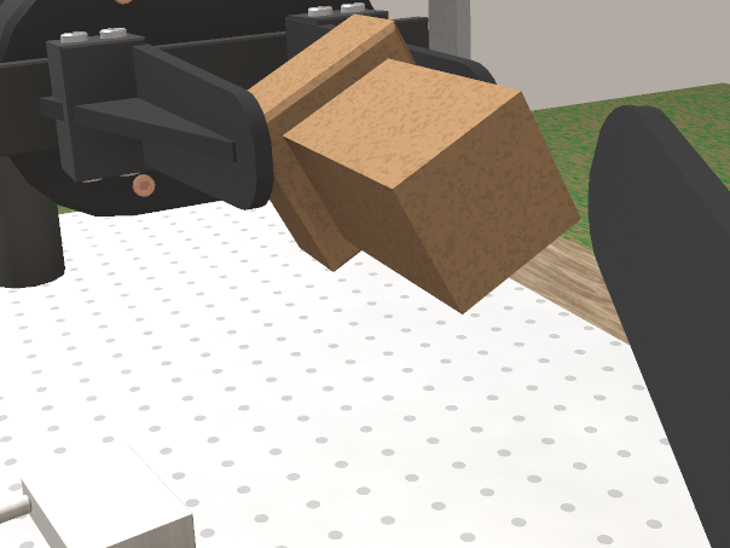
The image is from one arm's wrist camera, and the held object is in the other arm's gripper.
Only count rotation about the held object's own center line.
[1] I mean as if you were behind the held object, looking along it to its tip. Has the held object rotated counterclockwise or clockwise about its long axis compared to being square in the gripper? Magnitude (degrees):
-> Clockwise, 28 deg
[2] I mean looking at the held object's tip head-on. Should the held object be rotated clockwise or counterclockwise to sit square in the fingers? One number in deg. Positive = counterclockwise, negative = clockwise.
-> -28
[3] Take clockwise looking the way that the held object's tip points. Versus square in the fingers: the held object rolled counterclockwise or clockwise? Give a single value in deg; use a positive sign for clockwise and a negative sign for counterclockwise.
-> 28
